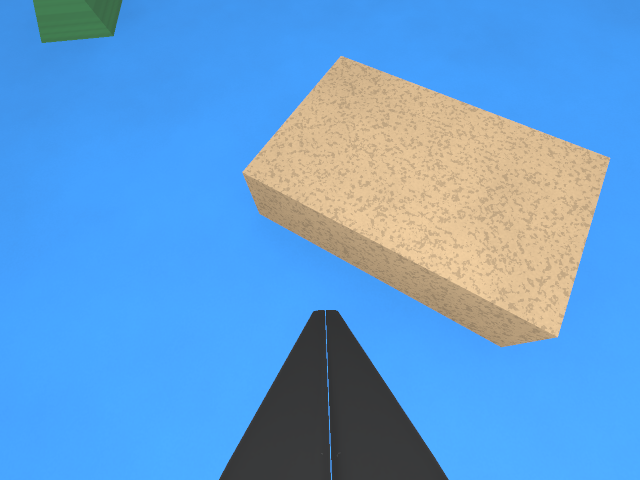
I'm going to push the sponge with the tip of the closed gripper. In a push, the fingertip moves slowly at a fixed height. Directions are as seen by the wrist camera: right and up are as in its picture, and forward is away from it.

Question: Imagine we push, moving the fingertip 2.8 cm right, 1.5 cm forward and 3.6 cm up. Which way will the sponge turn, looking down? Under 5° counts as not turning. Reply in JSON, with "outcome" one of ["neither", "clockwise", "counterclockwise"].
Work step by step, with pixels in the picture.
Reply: The push goes from (325, 315) to (403, 203).
In the picture, it goes mostly up.
The center of mass is at (414, 189). Projected to the push's height, it's at (419, 178).
The push's line passes through the center of mass.
Pushing up, through the center of mass, slides it with almost no turn.
Answer: {"outcome": "neither"}
